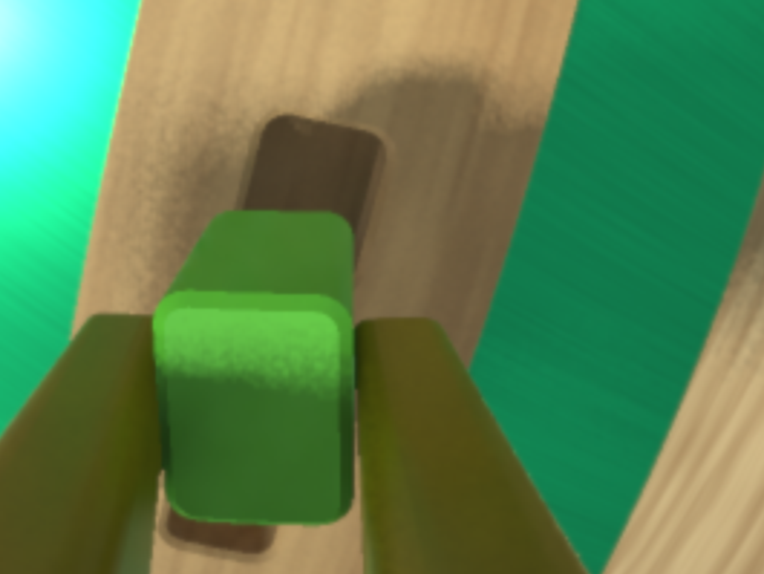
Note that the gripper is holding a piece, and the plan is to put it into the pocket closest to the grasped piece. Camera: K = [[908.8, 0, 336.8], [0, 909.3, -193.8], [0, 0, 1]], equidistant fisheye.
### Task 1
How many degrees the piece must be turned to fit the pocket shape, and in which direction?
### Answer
14.0° clockwise
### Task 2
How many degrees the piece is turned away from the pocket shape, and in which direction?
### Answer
14.0° counterclockwise
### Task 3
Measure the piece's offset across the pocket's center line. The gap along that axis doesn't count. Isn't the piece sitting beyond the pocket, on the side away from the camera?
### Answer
Yes
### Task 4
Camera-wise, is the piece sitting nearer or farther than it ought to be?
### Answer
farther
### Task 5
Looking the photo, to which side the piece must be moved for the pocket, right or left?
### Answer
Right
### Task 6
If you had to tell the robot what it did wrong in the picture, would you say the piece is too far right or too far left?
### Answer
I'd say it's too far left.
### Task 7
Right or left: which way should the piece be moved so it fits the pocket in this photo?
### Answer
right
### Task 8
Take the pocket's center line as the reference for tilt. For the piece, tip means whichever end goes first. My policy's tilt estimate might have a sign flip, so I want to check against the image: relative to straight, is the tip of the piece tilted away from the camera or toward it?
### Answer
The tip is tilted away from the camera.
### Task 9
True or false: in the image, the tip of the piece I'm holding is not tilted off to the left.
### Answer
True
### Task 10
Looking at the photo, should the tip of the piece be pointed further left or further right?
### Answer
It should be pointed further left.
